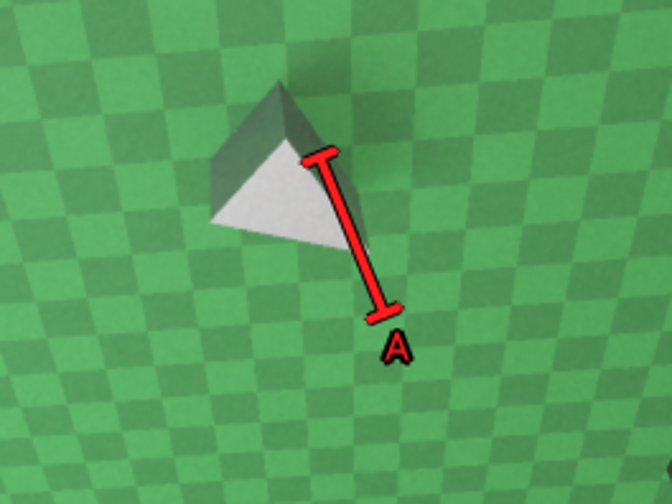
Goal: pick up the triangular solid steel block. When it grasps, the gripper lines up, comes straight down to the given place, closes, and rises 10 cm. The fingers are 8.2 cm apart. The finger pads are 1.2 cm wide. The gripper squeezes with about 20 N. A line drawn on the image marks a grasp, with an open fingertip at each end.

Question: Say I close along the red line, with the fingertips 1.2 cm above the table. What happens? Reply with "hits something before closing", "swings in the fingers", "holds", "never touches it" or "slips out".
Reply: hits something before closing
